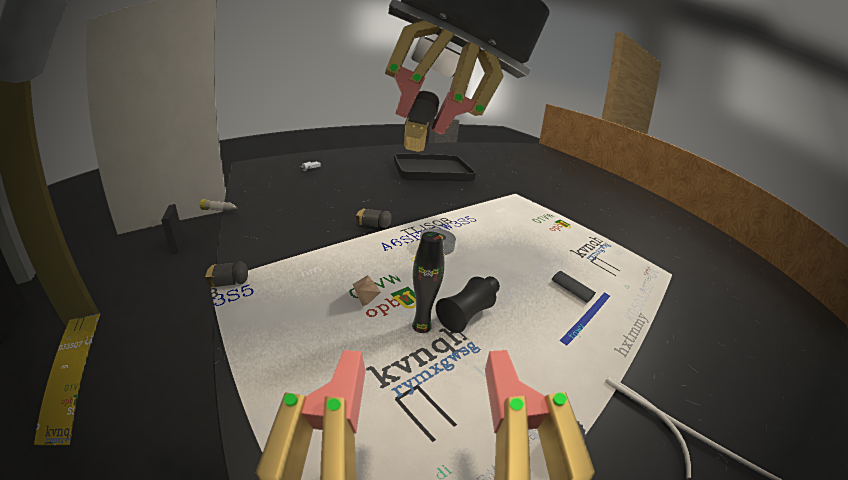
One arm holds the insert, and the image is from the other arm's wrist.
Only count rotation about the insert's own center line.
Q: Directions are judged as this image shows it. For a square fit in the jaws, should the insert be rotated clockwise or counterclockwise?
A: clockwise

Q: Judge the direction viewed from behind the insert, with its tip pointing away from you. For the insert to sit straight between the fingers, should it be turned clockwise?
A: no
